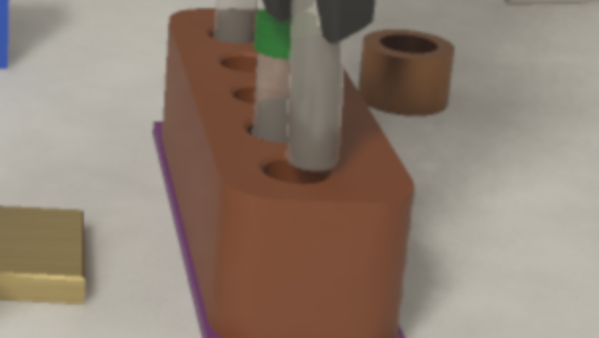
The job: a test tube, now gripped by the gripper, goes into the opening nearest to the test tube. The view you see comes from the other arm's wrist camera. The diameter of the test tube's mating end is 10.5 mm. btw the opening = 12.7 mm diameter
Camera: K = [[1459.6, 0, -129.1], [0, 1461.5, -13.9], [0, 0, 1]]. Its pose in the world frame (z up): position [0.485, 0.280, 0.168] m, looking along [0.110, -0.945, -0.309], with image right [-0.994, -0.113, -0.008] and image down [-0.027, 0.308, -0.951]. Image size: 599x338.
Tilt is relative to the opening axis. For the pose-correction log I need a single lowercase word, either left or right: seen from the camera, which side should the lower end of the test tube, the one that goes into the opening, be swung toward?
left

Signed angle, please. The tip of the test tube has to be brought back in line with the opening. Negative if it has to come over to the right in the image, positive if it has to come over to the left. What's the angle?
2°

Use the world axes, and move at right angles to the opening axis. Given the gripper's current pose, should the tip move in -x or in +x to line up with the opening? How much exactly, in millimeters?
+x, 3.4 mm

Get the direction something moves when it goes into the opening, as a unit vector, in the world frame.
[0.00, 0.00, -1.00]

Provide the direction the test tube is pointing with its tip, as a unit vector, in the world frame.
[-0.03, 0.05, -1.00]
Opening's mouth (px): (294,168)
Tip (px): (312,162)
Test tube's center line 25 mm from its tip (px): (317,46)
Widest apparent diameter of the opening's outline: 64 px
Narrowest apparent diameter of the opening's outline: 25 px
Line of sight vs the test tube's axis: 69 degrees
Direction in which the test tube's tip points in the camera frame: [0.04, 0.97, 0.26]
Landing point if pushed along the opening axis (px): (311,169)
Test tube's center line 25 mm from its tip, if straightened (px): (323,48)
